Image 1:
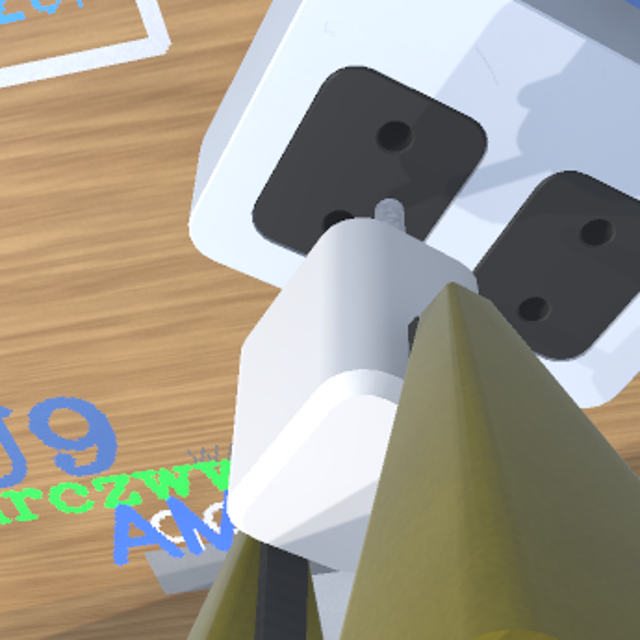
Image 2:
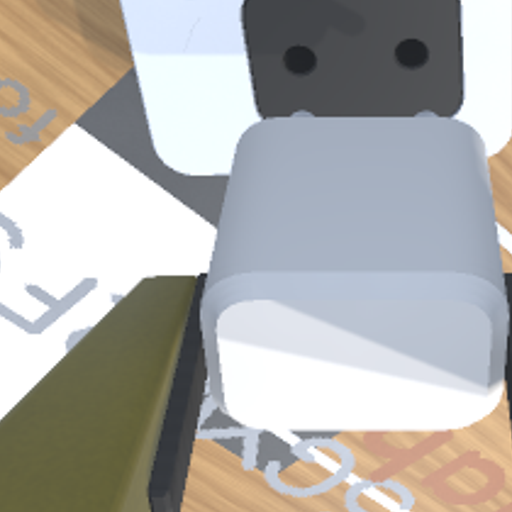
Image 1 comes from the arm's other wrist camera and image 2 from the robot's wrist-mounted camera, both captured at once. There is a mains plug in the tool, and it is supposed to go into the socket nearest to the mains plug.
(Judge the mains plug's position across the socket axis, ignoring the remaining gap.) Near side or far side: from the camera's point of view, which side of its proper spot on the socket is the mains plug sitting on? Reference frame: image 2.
Far side
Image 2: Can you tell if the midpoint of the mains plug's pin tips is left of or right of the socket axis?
right
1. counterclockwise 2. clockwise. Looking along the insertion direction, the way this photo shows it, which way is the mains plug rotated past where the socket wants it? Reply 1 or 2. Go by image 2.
2
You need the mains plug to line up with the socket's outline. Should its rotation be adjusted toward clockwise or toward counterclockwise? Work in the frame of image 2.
It should be adjusted toward counterclockwise.
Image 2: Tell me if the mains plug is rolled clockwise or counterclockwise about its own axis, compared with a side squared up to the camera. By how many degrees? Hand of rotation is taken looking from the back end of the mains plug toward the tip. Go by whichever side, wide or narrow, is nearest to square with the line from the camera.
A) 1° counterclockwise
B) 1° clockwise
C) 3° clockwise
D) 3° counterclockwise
D
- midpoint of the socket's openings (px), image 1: (366, 182)
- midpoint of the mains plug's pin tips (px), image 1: (355, 252)
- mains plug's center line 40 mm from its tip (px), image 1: (357, 435)
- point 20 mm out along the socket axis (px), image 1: (368, 256)
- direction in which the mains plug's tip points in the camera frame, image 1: [0.00, -0.71, 0.70]
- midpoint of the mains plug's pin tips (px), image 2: (364, 121)
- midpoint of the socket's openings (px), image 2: (354, 57)
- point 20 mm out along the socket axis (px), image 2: (351, 123)
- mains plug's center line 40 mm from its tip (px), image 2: (357, 305)
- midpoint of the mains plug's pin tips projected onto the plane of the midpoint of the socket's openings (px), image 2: (366, 63)
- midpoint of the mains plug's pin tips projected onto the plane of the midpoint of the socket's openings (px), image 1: (354, 188)
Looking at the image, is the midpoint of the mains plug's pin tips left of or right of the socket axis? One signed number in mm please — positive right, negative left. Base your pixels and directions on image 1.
-2.0
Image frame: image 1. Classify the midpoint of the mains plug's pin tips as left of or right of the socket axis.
left
